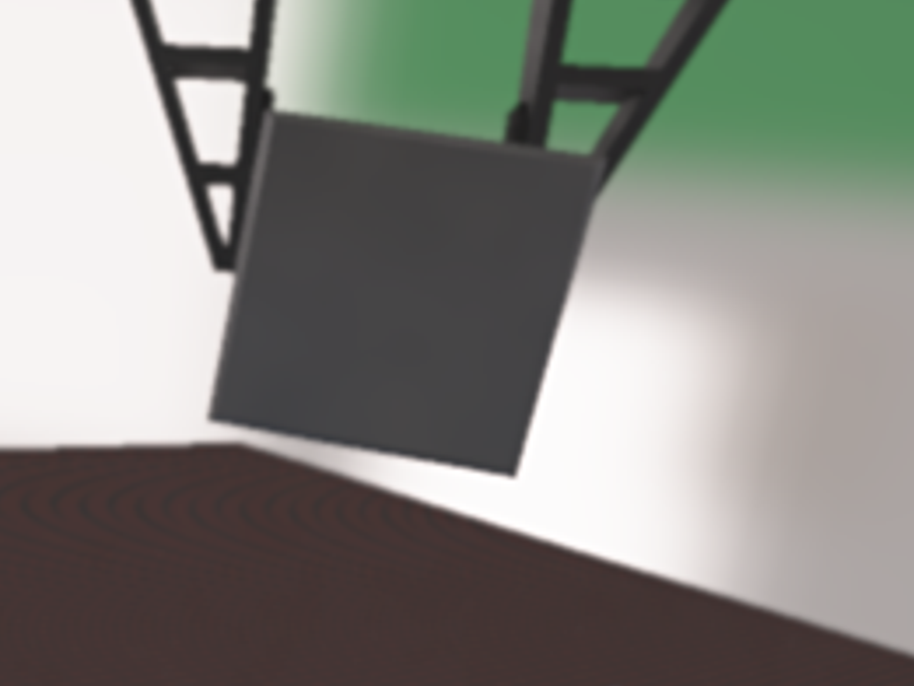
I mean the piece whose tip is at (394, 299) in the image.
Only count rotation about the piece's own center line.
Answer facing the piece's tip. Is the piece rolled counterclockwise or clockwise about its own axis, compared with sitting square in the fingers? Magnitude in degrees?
clockwise, 4 degrees
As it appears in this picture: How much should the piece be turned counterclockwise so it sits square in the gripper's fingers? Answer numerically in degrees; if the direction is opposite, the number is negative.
+4
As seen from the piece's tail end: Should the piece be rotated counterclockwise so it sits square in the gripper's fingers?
no
